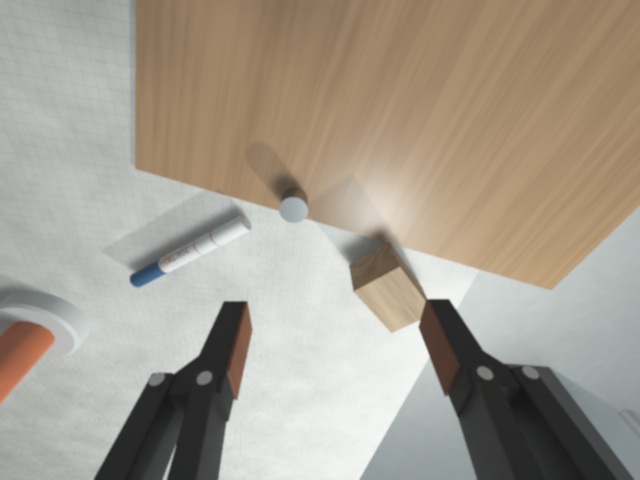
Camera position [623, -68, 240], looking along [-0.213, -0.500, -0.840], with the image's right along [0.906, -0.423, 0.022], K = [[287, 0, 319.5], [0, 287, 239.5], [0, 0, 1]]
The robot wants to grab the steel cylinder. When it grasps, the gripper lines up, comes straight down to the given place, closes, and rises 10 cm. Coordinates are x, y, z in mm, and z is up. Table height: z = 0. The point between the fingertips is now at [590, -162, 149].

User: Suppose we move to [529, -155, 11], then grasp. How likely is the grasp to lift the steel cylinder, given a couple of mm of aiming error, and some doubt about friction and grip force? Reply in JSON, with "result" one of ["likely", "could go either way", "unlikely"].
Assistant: {"result": "unlikely"}
